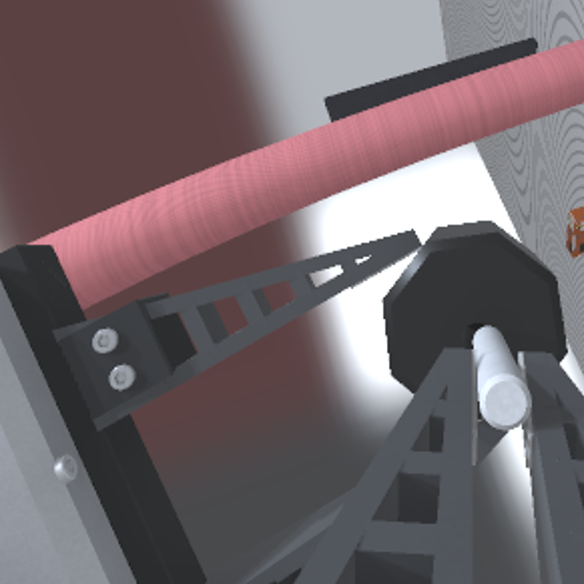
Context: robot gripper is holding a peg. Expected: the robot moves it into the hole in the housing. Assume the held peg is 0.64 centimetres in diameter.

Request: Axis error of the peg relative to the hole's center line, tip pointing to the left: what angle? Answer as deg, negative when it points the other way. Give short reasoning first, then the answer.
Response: Tip at [488, 342]
50 mm back along its center line: [502, 391]
If it were straight, that would be at [500, 436]
The difference has a component of 2.9 px to the right
At about 7.7 px/mm, that's 2.9 / 7.7 = 0.4 mm
Its rear end leans asin(0.4 / 50) = 0° that way
=> 0

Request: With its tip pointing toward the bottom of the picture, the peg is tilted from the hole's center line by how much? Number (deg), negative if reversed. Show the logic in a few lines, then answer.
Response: Tip at [488, 342]
50 mm back along its center line: [502, 391]
If it were straight, that would be at [500, 436]
The difference has a component of 44.3 px toward the top of the picture
At about 8.03 px/mm, that's 44.3 / 8.03 = 5.5 mm
Its rear end leans asin(5.5 / 50) = 6° that way, so its tip points toward the bottom of the picture
=> +6

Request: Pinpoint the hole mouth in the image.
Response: [477, 339]

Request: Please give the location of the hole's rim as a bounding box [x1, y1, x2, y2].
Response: [462, 322, 493, 355]

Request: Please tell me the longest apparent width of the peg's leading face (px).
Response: 25

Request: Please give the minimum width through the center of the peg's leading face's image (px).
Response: 24

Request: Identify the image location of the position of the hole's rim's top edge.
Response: [477, 322]

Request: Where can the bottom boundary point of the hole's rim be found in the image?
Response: [477, 355]

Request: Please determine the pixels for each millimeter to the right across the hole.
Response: 4.7

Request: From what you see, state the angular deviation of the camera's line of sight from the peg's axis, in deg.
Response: 7

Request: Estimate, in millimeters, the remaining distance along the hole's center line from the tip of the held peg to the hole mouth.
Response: Unclear from nearly end-on: roughly 0 to 8 mm. A look from the side would settle it.

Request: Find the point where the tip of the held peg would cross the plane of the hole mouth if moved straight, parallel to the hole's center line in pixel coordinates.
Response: [487, 338]

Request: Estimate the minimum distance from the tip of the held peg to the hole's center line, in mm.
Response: 2.2
